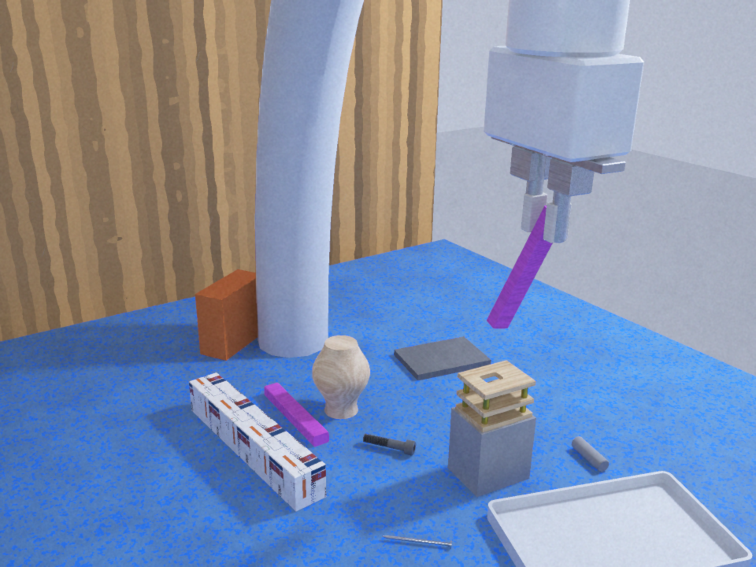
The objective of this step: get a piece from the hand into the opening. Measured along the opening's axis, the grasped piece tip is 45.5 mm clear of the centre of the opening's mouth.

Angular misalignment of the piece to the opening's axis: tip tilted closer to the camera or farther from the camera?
farther

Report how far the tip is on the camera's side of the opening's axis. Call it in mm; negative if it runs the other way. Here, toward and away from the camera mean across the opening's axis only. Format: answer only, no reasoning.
+0.2

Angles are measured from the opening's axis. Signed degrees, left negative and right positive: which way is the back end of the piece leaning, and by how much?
+20°

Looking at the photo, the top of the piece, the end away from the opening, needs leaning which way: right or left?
left
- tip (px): (497, 324)
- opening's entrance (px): (491, 377)
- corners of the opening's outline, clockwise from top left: (478, 376), (495, 371), (504, 378), (487, 382)
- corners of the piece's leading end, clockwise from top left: (485, 319), (501, 319), (508, 328), (493, 328)
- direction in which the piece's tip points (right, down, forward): [-0.33, 0.81, 0.49]
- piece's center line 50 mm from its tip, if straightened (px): (502, 261)
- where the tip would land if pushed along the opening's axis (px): (492, 377)
